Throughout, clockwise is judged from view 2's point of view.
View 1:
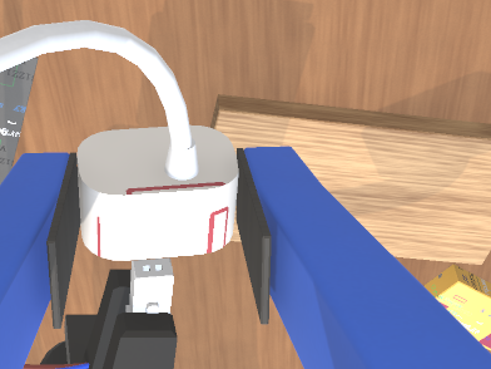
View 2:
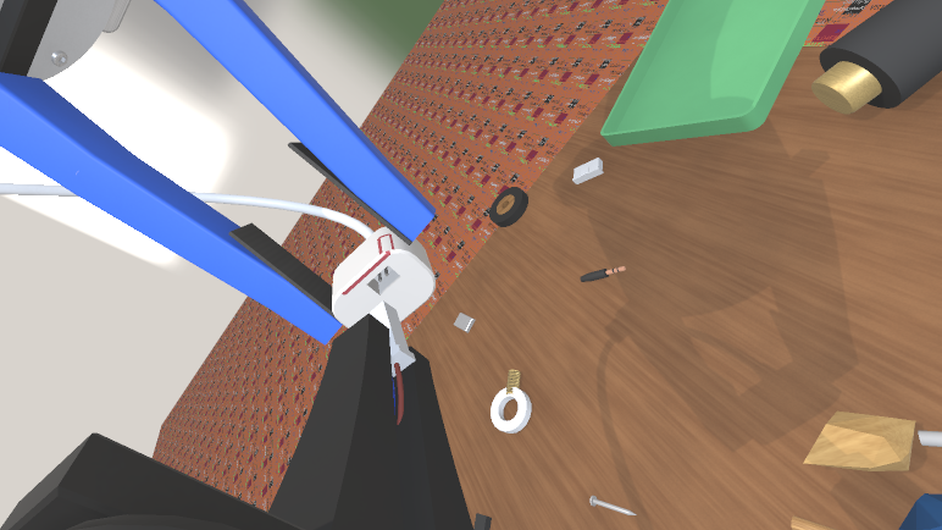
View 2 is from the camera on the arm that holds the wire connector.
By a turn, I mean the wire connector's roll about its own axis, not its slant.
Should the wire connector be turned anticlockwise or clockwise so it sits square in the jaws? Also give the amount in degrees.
0.0°
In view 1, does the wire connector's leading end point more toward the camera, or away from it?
toward
